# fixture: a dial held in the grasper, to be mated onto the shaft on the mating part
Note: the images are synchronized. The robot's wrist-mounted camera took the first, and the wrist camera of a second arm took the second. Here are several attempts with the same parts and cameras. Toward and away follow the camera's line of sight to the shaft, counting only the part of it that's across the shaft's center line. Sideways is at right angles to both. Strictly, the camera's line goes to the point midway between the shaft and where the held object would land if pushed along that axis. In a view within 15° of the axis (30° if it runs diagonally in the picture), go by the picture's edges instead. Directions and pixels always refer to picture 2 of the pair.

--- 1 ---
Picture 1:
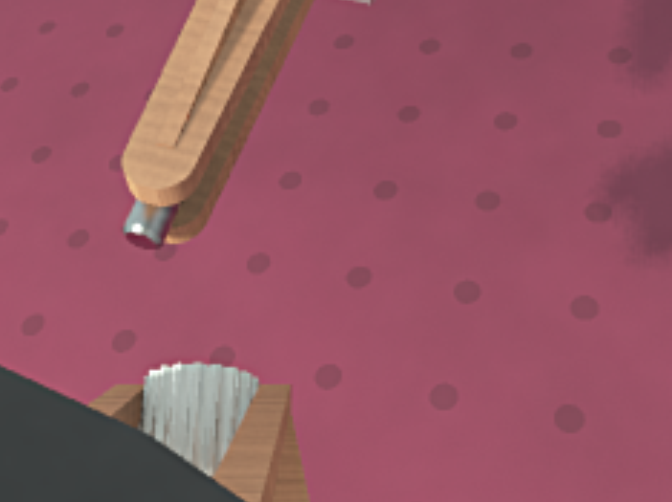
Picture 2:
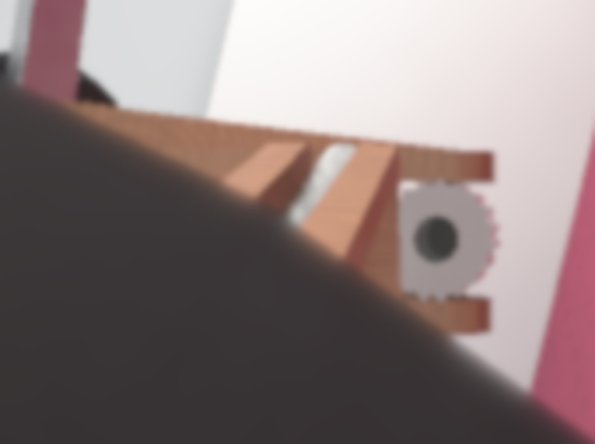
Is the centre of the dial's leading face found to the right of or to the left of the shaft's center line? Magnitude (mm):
Right, 17 mm
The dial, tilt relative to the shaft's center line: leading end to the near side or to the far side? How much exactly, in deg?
Near side, 14°
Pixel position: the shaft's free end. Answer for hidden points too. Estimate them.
(344, 167)
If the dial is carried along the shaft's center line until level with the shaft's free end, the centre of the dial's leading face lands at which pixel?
(429, 273)

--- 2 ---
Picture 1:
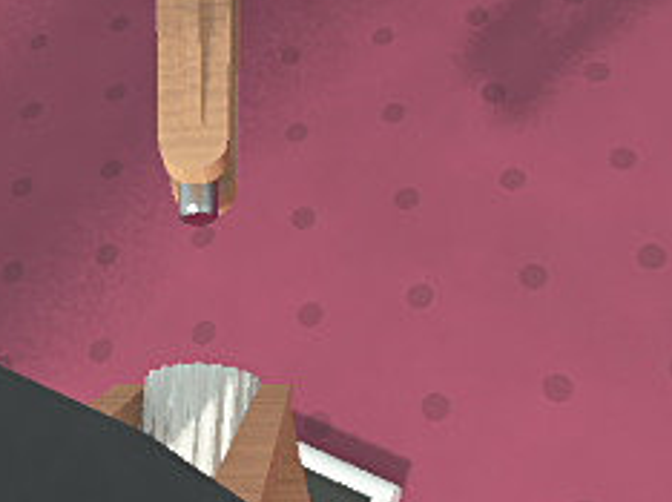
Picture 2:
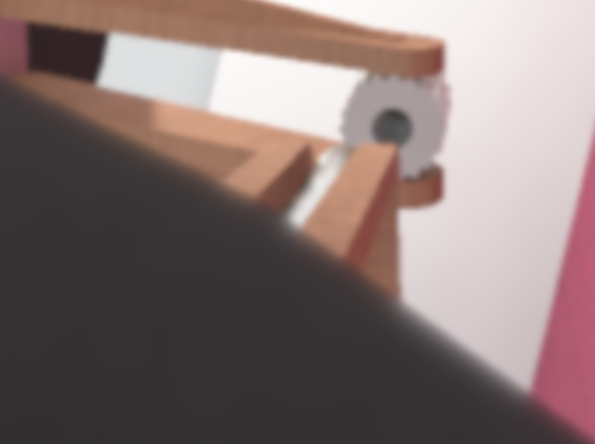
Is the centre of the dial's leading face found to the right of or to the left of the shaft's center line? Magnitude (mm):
Right, 4 mm
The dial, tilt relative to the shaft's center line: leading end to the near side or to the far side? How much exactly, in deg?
Far side, 4°
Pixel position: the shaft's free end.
(344, 167)
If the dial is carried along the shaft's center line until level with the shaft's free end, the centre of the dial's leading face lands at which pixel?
(371, 169)

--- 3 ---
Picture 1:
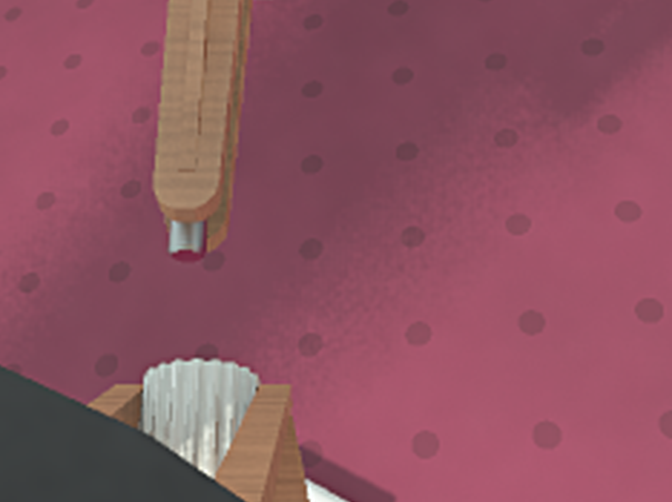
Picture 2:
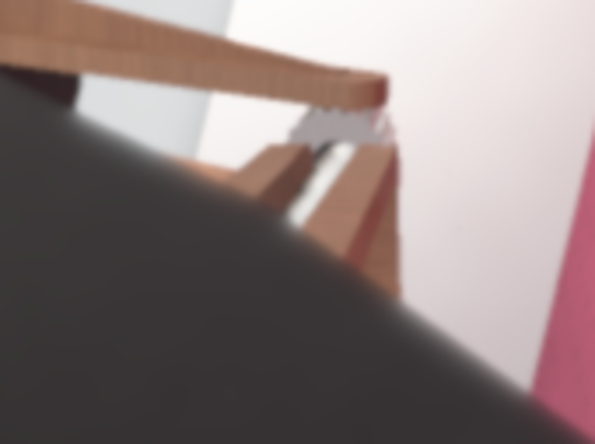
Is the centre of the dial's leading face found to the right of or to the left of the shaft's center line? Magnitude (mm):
Left, 6 mm
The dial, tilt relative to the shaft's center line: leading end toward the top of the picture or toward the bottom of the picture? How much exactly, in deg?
Up, 1°
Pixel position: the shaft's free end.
(344, 167)
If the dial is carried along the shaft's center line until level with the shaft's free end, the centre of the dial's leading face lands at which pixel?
(303, 205)
